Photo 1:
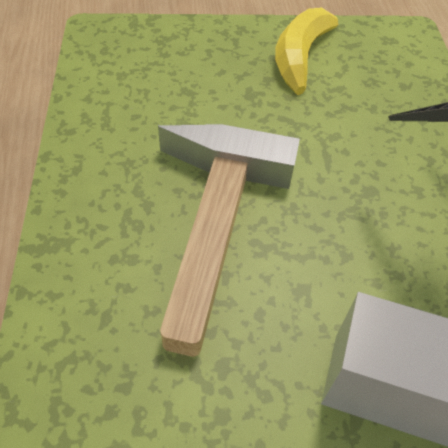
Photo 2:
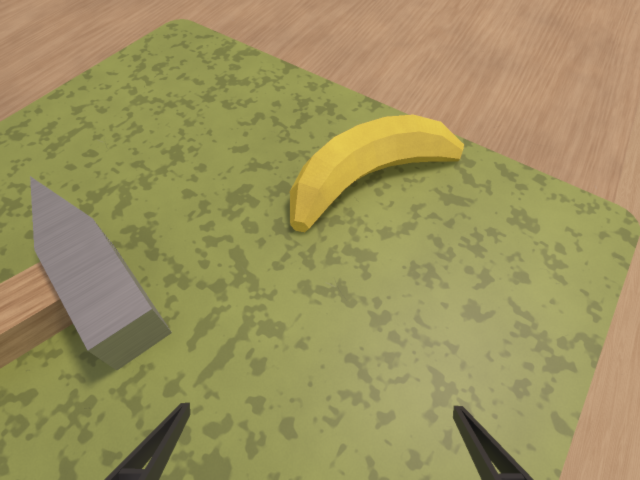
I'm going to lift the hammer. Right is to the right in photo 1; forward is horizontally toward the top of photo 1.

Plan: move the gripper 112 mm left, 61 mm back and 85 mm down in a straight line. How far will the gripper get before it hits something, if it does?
About 132 mm
